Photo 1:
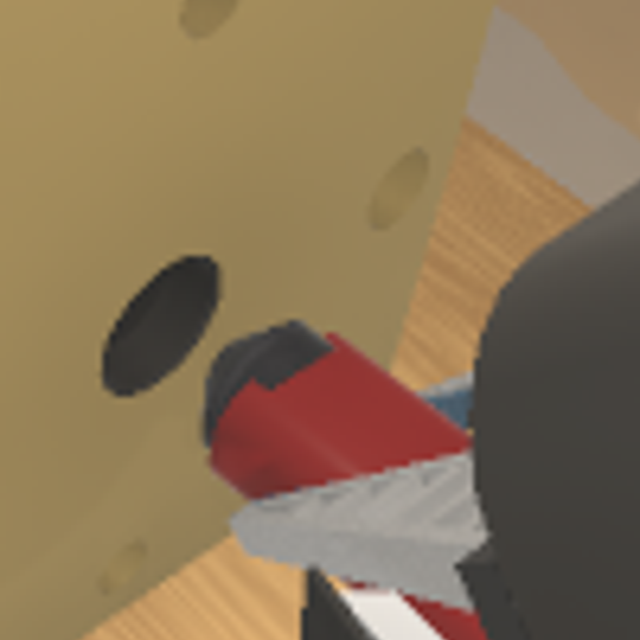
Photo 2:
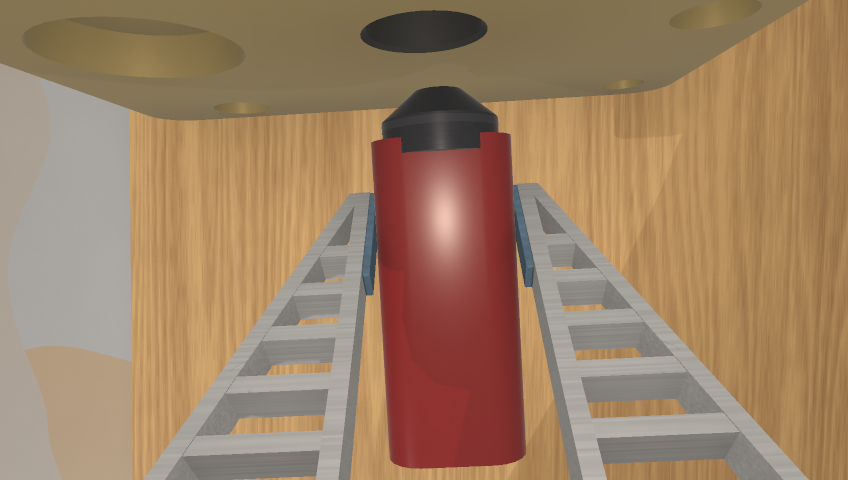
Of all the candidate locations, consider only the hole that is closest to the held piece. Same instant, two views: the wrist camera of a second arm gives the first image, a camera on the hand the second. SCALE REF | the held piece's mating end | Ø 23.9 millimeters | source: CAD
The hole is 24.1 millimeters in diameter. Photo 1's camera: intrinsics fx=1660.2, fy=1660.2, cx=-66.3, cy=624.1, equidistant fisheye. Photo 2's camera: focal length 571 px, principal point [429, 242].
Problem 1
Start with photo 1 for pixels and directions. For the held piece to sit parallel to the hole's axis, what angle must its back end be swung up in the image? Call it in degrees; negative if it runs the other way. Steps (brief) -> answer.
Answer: Tip at [228, 364]
20 mm back along its center line: [326, 442]
If it were straight, that would be at [326, 441]
The difference has a component of 0.5 px down in the image
At about 6.84 px/mm, that's 0.5 / 6.84 = 0.1 mm
Its back end leans asin(0.1 / 20) = 0° that way
=> 0
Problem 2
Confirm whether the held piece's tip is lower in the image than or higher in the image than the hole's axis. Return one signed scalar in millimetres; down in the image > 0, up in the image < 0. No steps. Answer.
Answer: -1.6
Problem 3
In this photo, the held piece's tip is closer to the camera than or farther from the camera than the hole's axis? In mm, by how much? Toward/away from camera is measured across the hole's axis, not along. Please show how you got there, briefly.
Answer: Photo 1: tip at [228, 364], hole at [162, 326]
Photo 2: tip at [438, 91], hole at [424, 34]
Let g be the gap along the axis, d the offset away from photo 1's camera, and s the offset downward in photo 1
s ≈ -1.6 mm
In photo 1 it looks 11.2 mm out along the axis: 0.89 g + 0.47 d = 11.2
In photo 2 it looks 2.2 mm across the axis (right is positive): 0.67 d - 0.74 s = 2.2
Solving: g = 11.8 mm, d = 1.5 mm
=> 1.5 mm farther
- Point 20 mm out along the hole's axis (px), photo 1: [257, 401]
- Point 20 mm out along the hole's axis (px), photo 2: [429, 132]
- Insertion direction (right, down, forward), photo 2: [-0.06, -1.00, -0.04]
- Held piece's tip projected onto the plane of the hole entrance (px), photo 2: [434, 33]
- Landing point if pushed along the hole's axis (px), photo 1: [172, 321]
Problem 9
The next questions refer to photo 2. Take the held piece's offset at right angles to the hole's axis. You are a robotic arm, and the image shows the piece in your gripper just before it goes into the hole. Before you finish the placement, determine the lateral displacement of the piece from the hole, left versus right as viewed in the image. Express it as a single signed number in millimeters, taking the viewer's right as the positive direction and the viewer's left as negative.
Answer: +2.2 mm
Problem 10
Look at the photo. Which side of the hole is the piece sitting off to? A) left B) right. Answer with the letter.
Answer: B
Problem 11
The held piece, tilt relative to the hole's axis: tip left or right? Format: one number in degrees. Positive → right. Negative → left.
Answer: 0
